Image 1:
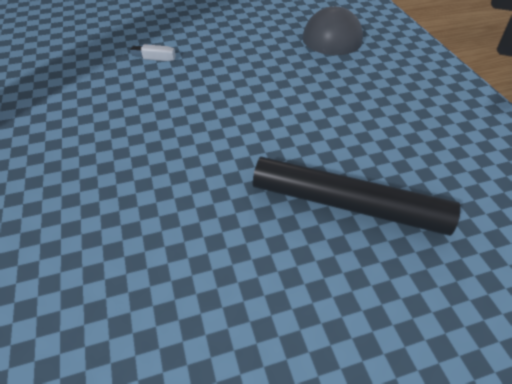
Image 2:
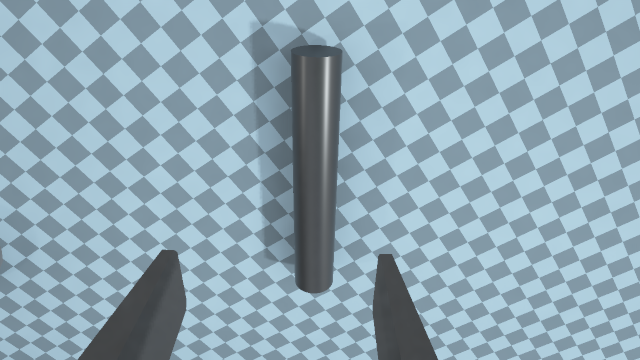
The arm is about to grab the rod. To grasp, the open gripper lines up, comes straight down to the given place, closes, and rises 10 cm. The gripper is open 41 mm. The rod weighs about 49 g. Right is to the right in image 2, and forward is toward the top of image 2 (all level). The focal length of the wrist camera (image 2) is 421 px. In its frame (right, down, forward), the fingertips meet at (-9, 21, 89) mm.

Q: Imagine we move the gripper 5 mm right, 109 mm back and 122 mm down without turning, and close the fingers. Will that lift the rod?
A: Yes.
